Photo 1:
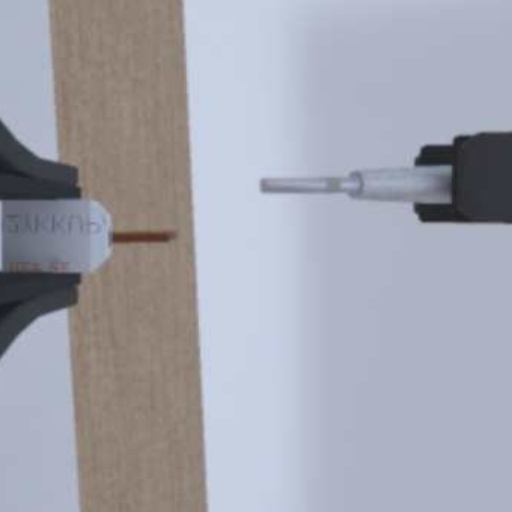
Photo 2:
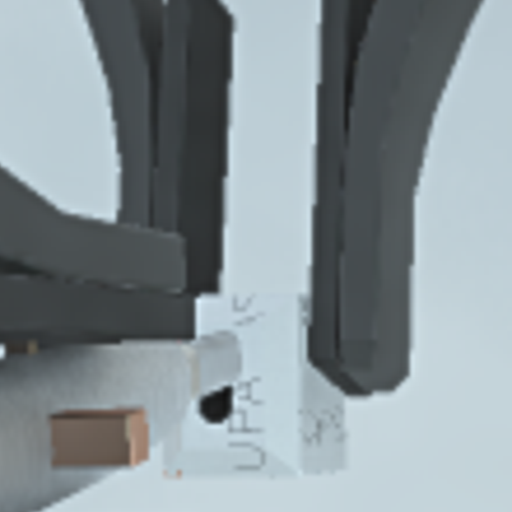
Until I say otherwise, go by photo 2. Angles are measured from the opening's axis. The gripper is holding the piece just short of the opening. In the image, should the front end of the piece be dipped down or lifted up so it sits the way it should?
down

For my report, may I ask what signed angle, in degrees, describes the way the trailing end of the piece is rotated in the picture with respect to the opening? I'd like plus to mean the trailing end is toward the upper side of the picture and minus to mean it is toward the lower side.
-7°

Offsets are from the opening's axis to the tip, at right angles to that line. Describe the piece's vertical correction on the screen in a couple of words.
Move it down

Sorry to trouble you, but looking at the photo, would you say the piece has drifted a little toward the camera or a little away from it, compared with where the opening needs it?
toward

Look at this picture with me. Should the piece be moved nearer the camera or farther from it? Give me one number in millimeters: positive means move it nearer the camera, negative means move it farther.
-8.6 mm

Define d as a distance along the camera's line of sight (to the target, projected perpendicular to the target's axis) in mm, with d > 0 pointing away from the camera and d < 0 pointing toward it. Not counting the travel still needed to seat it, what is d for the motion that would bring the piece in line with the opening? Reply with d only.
8.6
